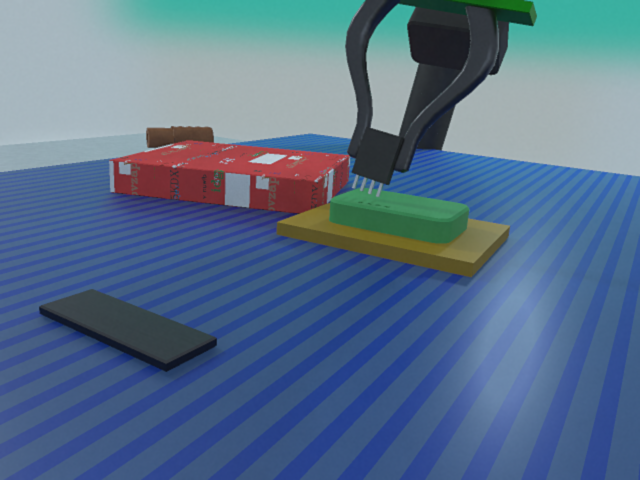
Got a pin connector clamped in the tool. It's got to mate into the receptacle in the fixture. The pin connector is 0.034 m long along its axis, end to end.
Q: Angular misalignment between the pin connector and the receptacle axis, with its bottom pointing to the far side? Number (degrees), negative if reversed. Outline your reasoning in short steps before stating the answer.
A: If it were straight, the pin connector would be seen about 78° from end-on
It's seen about 87° from end-on
Its upper end leans 87 - 78 = 9° to the far side, so its bottom points to the near side
Answer: -9
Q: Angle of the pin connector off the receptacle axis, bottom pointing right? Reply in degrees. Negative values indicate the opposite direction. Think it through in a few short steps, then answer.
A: Bottom at (365, 192)
30 mm back along its center line: (383, 139)
If it were straight, that would be at (370, 137)
The difference has a component of 13.2 px right
At about 1.86 px/mm, that's 13.2 / 1.86 = 7.1 mm
Its upper end leans asin(7.1 / 30) = 14° that way, so its bottom points left
Answer: -14
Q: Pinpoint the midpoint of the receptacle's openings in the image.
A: (373, 204)
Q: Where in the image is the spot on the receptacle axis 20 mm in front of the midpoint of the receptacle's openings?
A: (377, 166)
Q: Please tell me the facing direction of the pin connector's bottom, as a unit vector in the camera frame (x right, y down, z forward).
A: [-0.31, 0.94, 0.15]
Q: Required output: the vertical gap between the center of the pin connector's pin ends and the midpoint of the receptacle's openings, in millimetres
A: 2.9 mm
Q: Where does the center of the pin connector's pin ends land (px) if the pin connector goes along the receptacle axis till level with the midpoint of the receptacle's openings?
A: (365, 197)
